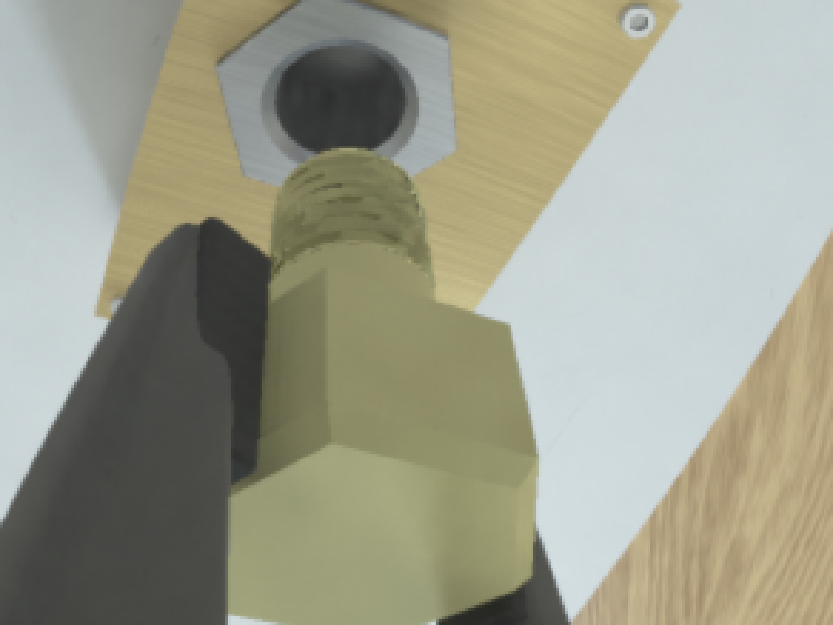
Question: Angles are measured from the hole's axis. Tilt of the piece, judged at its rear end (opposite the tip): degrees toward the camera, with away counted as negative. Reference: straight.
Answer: 3.0°
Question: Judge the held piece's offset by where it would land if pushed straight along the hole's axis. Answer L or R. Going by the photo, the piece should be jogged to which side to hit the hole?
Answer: L
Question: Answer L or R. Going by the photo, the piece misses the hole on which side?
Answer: R
